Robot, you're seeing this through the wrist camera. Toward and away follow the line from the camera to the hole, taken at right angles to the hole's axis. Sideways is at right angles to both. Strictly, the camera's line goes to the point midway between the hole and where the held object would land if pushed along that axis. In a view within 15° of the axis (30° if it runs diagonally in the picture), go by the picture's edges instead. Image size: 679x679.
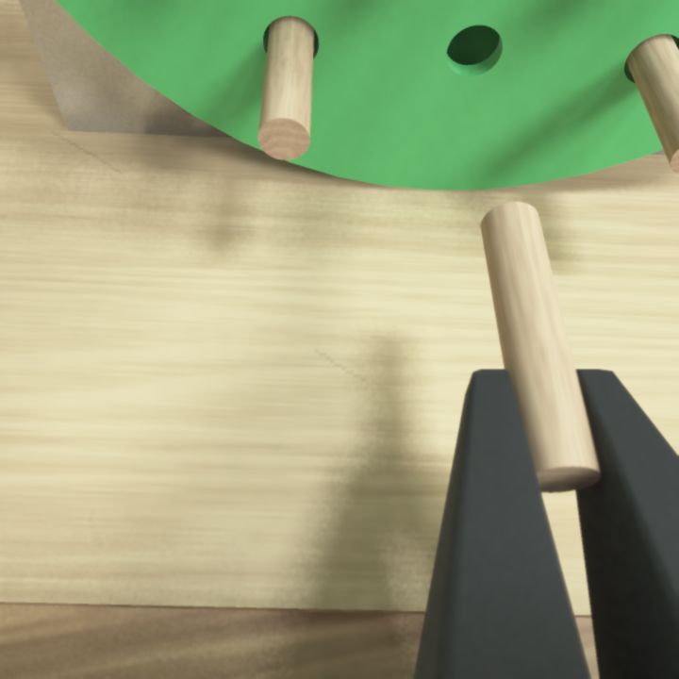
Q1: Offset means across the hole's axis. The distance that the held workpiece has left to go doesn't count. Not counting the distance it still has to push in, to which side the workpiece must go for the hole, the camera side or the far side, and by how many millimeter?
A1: To the far side, 1 mm.
